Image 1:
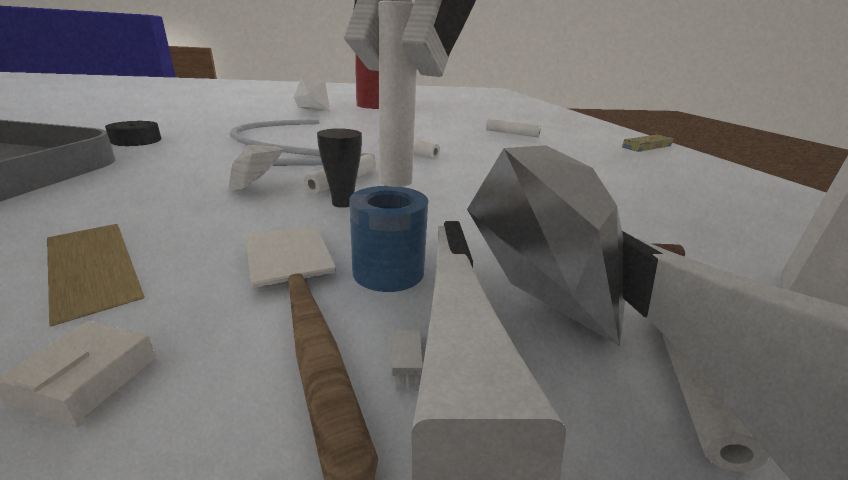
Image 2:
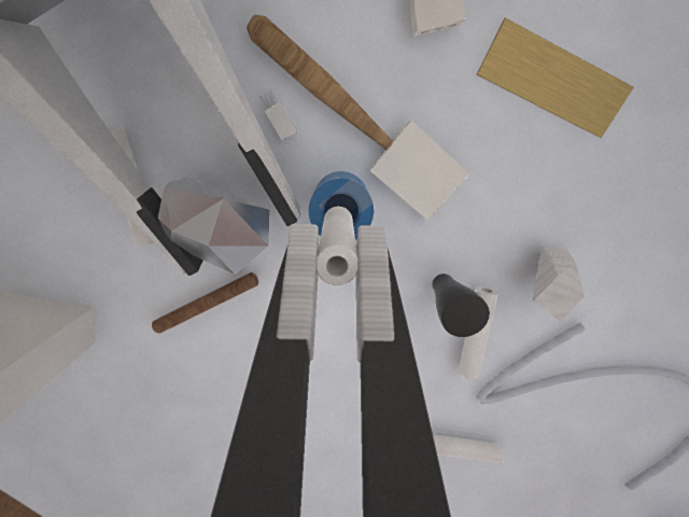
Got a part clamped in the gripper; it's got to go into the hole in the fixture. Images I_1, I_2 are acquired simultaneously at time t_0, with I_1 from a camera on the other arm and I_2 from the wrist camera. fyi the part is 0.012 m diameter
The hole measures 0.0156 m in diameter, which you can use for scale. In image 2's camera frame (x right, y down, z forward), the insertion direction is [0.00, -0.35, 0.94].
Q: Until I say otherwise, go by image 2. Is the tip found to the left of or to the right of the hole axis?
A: left

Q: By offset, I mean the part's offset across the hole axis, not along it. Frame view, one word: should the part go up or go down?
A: up

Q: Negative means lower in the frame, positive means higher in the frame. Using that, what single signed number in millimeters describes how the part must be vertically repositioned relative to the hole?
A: +2.3 mm

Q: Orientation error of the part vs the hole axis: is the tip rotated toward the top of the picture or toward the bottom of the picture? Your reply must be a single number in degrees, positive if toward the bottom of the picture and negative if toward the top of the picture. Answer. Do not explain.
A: 0

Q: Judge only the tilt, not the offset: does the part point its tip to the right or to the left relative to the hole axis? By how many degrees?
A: 0°

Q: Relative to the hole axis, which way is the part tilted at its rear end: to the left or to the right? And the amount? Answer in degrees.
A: 0°
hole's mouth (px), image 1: [389, 199]
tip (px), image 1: [395, 181]
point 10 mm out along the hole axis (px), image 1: [389, 172]
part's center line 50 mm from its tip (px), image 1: [398, 24]
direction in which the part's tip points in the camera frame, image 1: [-0.05, 0.88, 0.46]
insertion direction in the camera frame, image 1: [-0.05, 0.88, 0.46]
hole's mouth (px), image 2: [341, 211]
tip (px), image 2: [338, 220]
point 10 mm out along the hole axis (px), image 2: [341, 216]
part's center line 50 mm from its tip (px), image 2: [337, 259]
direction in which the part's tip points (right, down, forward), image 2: [0.00, -0.35, 0.94]
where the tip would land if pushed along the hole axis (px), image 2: [338, 217]
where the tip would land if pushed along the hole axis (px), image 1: [395, 197]
